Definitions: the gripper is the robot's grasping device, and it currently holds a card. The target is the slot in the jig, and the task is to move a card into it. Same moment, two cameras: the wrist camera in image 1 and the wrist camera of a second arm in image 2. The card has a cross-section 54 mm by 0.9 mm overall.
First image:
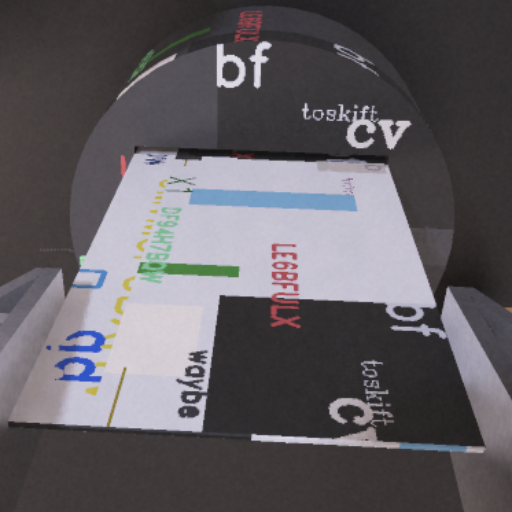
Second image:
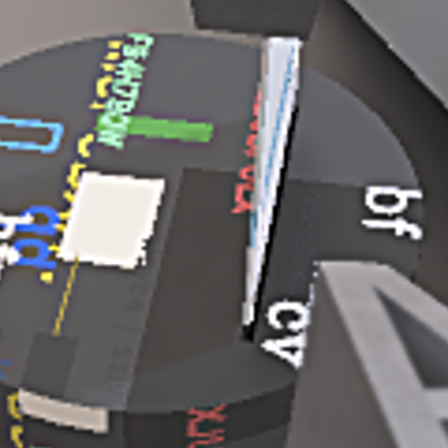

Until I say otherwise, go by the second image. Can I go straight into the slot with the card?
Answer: Yes. It's lined up and straight, so guide it straight in.
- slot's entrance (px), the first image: (260, 155)
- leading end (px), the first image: (259, 160)
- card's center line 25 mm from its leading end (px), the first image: (256, 209)
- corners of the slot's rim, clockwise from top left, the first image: (136, 146), (386, 155), (385, 164), (136, 154)
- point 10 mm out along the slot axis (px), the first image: (259, 172)
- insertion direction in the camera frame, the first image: [0.06, -0.55, 0.83]
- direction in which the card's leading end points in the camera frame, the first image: [0.06, -0.55, 0.83]
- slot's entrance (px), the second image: (271, 216)
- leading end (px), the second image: (270, 205)
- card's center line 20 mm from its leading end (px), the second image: (278, 112)
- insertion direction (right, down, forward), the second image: [0.11, 0.66, 0.74]
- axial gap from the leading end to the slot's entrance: 3 mm
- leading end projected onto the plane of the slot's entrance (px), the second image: (270, 216)
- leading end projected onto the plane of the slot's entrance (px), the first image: (260, 156)
